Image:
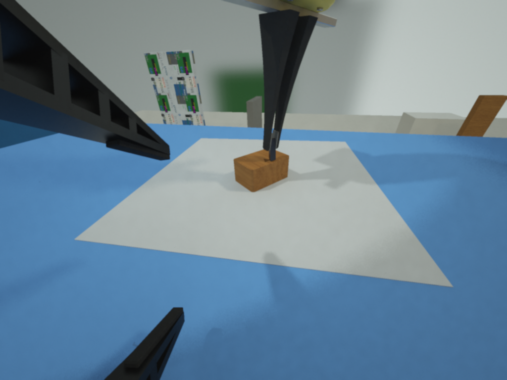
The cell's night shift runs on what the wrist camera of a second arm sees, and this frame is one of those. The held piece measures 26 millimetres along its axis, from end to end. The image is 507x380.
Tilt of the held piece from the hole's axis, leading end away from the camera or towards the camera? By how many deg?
Can't tell exactly from this view: somewhere between 27.0 degrees towards and 5.0 degrees away. A closer look or another angle would help.
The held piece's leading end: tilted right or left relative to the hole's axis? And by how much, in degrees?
2.3 degrees right
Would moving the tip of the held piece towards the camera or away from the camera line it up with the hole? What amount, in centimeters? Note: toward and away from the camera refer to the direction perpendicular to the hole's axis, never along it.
Can't tell exactly from this view: probably between 0.40 cm towards and 0.90 cm away. I'd look again from closer, or from another side.
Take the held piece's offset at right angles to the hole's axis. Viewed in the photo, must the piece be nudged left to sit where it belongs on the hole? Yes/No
Yes
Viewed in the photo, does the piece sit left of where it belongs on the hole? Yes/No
No
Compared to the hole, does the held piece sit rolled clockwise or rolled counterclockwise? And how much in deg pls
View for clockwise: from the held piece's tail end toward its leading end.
Hard to tell from this view: probably between 46.0 degrees clockwise and 19.0 degrees counterclockwise. I'd look again from closer, or from another side.
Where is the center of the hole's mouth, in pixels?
[266, 160]
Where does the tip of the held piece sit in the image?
[271, 160]
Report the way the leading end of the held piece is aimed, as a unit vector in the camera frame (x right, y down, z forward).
[0.06, 0.90, 0.43]
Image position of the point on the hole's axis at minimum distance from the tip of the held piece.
[266, 159]
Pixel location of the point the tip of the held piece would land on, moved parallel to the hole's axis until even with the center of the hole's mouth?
[271, 160]
